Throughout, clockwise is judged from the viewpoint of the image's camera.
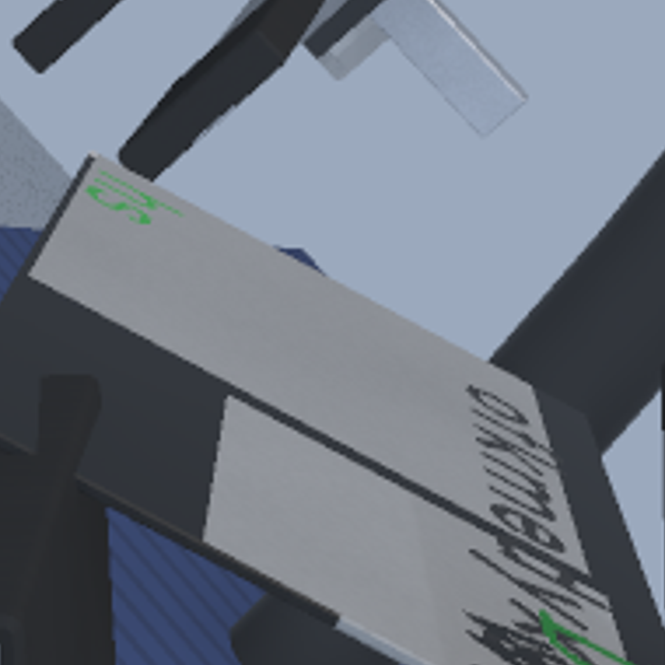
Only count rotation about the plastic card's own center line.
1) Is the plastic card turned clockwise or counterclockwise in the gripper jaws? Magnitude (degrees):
clockwise, 31°

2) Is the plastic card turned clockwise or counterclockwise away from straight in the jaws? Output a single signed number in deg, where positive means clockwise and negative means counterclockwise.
31
